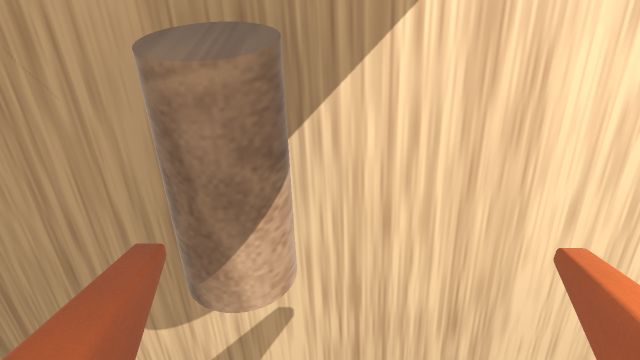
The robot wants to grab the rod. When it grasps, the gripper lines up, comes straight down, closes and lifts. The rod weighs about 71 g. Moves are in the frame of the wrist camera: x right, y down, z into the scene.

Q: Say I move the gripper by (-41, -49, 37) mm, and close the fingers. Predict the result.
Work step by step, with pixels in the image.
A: Open fingertips: (72, 74) and (365, 78)
Their height above the table: 14 mm
Way in: clear.
The fingers overlap it by 27 mm from their tips.
Width at the pads: 41 mm
Once gripped, the pads press on it head-on.
Weight: about 71 g
Center of mass: (227, 172), 31 mm horizontally from the middle of where it's gripped
The pads can hold that.
Answer: It's held firmly, and lifts cleanly.
